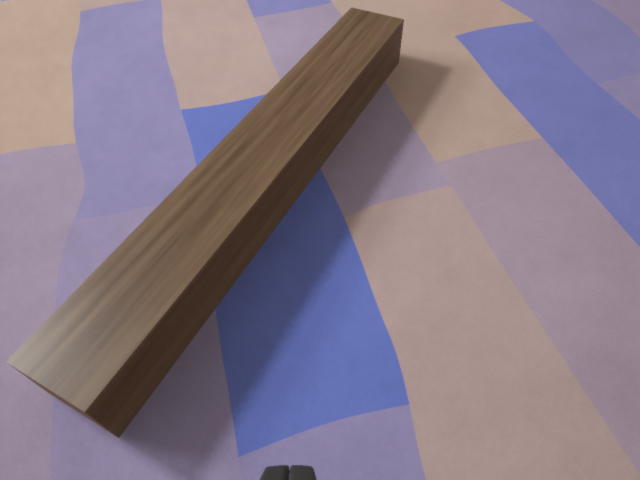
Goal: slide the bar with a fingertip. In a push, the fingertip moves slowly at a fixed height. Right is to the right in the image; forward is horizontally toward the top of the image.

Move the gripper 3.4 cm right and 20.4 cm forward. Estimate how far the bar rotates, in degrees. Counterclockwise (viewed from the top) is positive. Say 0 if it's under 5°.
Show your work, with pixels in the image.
The push goes from (290, 477) to (373, 32).
In the image, it goes mostly up.
The center of mass is at (267, 162).
The push's line passes right of the center of mass.
Pushing up, right of the center of mass, turns it counterclockwise.
Answer: 8
